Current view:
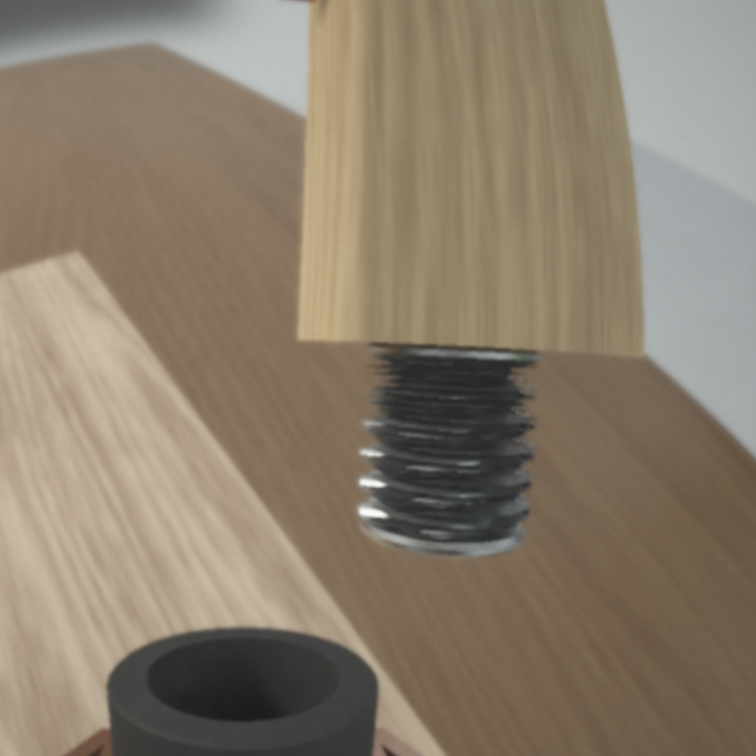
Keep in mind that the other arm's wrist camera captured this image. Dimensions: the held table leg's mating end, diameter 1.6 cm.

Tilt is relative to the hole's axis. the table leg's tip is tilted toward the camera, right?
no
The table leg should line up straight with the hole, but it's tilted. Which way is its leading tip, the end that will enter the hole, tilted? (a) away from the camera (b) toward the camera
a
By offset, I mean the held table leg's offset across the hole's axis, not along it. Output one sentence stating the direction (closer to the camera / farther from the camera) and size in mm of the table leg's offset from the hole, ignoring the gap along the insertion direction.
The table leg is 6.1 mm farther from the camera.
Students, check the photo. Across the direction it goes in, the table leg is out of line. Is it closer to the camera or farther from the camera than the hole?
Farther
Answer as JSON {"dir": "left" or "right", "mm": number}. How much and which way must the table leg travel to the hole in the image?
{"dir": "left", "mm": 17.4}
